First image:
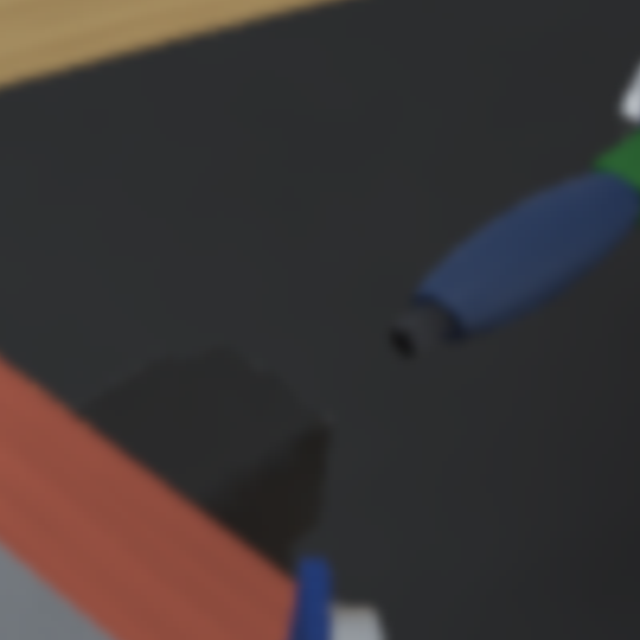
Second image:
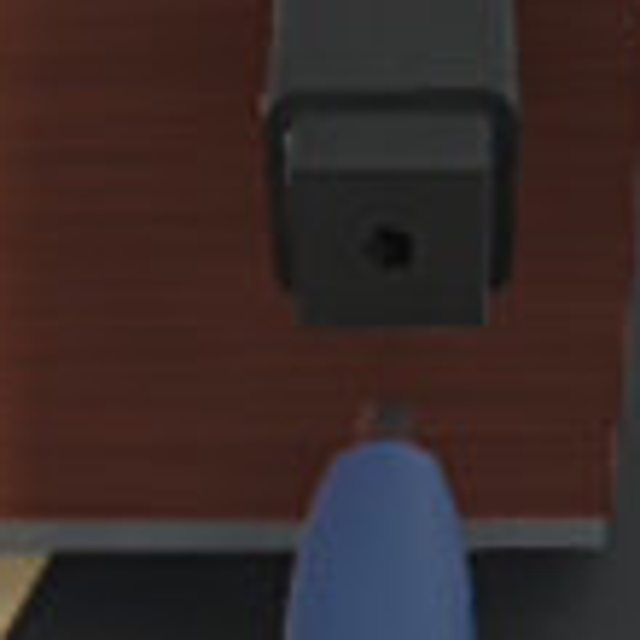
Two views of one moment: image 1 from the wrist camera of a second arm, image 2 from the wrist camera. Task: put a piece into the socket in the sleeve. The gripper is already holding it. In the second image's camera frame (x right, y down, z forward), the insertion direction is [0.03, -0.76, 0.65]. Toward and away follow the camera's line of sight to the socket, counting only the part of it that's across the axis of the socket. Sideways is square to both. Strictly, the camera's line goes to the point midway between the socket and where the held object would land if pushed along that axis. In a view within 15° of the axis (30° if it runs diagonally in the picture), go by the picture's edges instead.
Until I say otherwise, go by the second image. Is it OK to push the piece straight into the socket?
Yes. It's lined up and straight, so guide it straight in.
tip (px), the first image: [402, 342]
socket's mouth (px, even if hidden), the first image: [270, 433]
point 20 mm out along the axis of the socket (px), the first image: [406, 340]
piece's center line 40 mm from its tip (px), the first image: [627, 187]
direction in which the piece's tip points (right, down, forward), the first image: [-0.75, 0.45, -0.48]
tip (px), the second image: [385, 417]
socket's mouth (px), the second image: [390, 250]
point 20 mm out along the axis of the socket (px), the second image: [385, 424]
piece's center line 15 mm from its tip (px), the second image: [381, 569]
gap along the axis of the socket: 0.019 m
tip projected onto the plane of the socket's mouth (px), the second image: [390, 249]
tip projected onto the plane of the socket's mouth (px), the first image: [270, 432]
